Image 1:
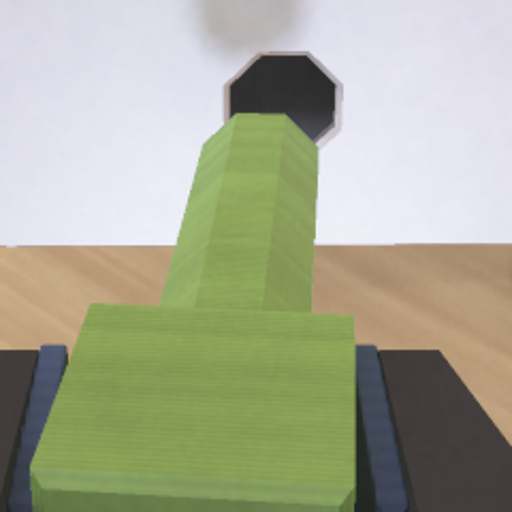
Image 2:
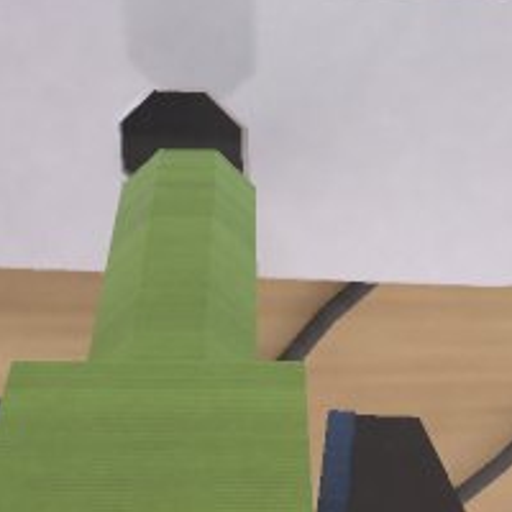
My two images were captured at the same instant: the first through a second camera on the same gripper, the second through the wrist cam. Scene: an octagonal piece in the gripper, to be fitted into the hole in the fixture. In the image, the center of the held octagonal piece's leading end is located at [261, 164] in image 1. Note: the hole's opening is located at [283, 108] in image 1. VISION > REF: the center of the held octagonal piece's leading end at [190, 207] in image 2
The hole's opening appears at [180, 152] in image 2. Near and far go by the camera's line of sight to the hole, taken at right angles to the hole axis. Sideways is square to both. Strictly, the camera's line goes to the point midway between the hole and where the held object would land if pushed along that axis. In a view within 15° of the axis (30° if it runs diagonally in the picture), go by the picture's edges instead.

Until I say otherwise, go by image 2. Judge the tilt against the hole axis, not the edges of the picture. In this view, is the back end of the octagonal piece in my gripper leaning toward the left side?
No
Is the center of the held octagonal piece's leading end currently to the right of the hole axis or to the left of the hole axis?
right
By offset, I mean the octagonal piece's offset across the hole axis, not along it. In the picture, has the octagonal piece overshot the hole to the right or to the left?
It has overshot to the right.
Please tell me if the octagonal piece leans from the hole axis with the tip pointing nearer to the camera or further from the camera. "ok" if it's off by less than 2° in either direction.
ok
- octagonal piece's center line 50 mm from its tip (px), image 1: [228, 374]
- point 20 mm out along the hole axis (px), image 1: [290, 169]
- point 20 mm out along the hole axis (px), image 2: [155, 208]
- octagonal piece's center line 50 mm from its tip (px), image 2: [169, 434]
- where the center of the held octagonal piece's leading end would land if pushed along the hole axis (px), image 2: [210, 154]
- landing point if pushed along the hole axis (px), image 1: [256, 107]
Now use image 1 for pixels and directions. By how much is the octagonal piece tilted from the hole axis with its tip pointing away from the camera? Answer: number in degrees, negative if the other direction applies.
3
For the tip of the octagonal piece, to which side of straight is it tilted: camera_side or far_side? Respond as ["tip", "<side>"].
["tip", "far_side"]
